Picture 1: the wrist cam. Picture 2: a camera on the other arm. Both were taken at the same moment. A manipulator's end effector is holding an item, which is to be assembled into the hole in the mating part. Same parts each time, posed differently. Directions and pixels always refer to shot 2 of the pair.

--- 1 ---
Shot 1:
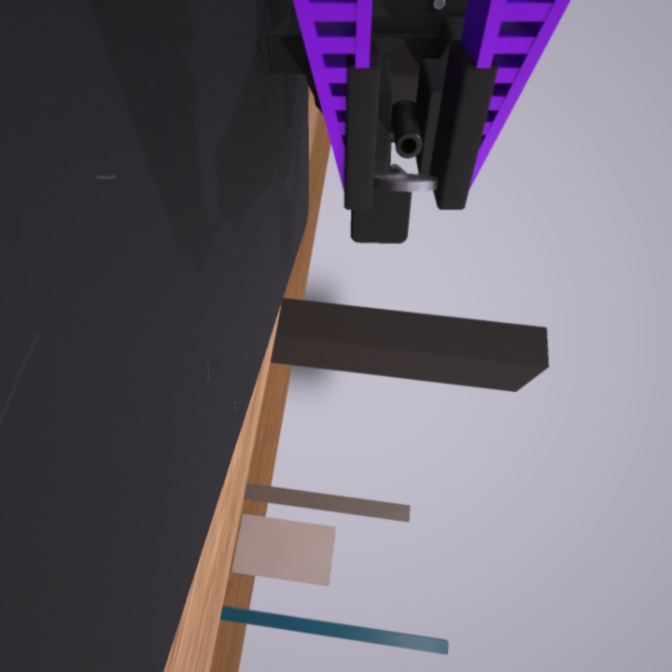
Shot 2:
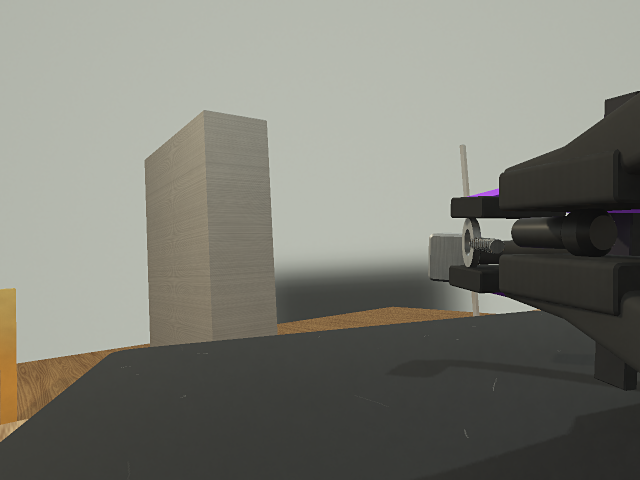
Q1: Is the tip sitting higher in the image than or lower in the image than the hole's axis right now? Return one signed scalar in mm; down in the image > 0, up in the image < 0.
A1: 3.8
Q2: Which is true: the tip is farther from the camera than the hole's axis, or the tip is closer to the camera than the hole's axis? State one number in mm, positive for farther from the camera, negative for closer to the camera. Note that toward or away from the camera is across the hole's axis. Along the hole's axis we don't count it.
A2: -7.0
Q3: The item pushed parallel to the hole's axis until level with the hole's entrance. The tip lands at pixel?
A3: (499,246)
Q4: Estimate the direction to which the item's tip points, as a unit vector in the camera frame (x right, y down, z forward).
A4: [-0.11, 0.01, -0.99]
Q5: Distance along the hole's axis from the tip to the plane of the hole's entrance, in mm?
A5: 0.8 mm

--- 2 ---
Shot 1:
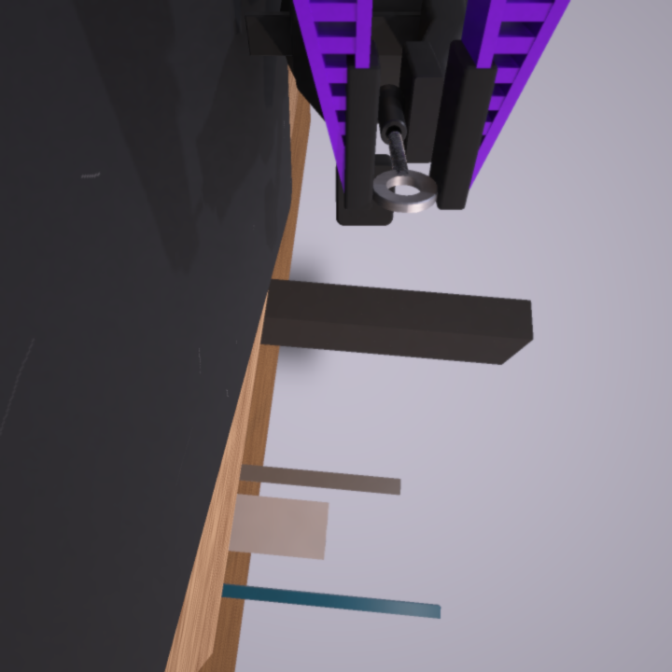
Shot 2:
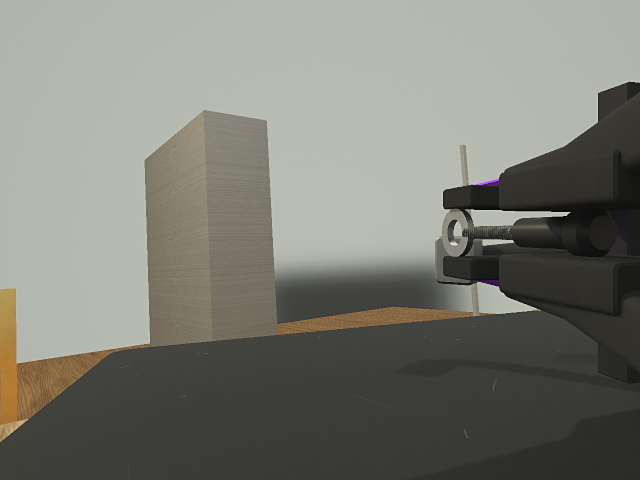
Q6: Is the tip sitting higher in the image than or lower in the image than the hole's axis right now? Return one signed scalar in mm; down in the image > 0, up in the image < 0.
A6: 0.0
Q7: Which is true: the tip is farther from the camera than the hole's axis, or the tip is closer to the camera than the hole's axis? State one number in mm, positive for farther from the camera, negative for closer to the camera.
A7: 0.0
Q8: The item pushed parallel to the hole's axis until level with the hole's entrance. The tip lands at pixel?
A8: (522,232)
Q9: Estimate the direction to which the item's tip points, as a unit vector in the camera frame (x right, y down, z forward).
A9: [0.24, 0.00, -0.97]
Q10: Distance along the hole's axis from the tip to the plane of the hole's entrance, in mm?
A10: 2.9 mm

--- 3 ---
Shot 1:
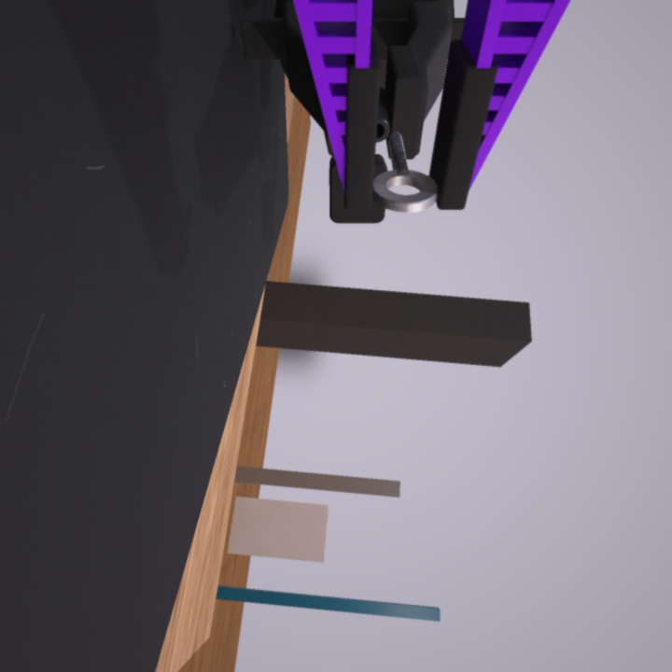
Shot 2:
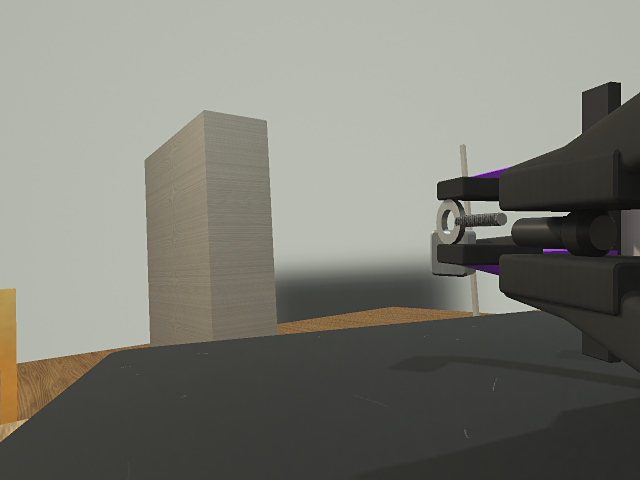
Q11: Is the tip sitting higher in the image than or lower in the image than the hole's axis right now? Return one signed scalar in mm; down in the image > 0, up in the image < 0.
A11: -3.9
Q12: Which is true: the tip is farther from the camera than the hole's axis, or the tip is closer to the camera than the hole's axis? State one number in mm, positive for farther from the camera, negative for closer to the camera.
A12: 3.5
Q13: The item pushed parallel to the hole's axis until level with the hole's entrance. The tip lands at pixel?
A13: (533,217)
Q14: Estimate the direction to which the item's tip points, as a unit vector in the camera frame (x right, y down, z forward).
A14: [0.24, -0.01, -0.97]
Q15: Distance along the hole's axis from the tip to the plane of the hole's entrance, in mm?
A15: 12.8 mm
